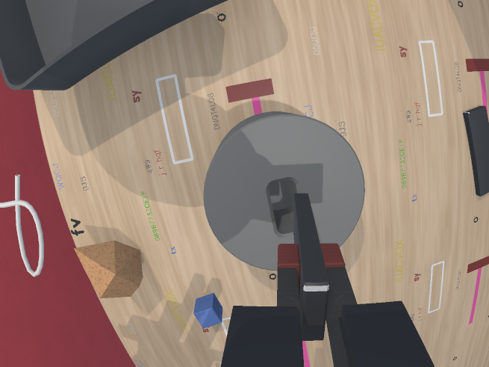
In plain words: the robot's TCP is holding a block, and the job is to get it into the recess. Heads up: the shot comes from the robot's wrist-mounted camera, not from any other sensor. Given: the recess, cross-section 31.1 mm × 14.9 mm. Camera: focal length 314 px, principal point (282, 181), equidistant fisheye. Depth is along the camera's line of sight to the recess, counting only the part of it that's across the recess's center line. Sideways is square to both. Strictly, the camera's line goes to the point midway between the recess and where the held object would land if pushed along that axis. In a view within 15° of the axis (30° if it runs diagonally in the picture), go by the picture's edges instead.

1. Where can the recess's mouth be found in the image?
(286, 208)
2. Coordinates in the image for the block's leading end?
(300, 213)
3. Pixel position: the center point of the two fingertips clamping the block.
(307, 265)
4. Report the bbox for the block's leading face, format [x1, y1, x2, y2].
[294, 193, 307, 233]
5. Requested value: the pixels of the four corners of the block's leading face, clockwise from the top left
(294, 193), (307, 193), (306, 233), (294, 233)
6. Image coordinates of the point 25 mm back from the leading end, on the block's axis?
(303, 235)
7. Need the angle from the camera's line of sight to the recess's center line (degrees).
21
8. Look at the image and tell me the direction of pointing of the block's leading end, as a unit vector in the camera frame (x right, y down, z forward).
[0.00, -0.29, 0.96]
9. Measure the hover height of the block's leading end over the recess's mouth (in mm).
10
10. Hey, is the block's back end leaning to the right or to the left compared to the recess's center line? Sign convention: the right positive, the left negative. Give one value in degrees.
-8
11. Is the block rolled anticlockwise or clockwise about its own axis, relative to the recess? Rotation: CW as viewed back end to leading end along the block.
Clockwise
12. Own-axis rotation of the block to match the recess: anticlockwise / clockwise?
Anticlockwise
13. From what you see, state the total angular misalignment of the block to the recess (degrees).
8
